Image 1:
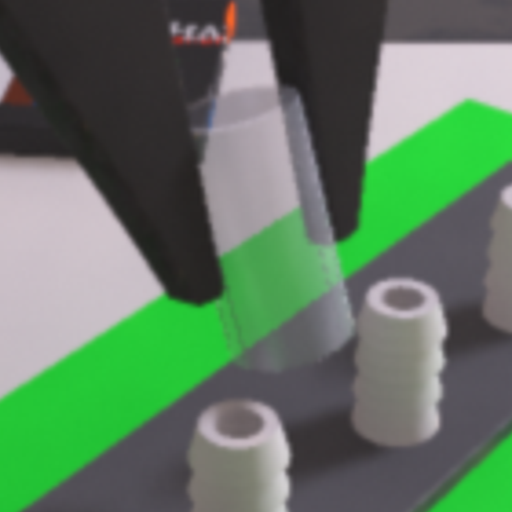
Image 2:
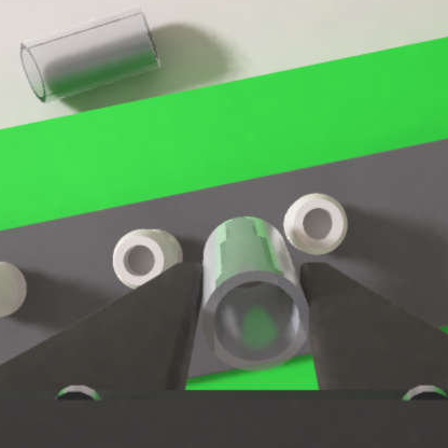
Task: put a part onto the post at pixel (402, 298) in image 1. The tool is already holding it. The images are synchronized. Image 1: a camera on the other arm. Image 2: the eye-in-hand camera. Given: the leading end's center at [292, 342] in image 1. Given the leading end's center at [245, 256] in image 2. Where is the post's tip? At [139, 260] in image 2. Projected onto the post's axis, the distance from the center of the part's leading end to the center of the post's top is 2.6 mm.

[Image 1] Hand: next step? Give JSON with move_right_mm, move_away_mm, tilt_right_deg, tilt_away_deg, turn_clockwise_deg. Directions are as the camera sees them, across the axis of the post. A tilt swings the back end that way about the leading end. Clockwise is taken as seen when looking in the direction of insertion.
{"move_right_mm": 15.5, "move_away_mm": 16.7, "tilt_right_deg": 14, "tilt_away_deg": -8, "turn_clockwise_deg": 0}
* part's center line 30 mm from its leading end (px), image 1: [240, 138]
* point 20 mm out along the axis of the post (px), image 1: [410, 177]
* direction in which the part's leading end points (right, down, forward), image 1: [0.21, 0.88, 0.43]
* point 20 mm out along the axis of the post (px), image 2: [120, 265]
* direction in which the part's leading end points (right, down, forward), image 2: [-0.06, -0.23, 0.97]
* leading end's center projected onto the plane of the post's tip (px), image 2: [245, 256]
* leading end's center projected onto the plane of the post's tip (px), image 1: [292, 357]
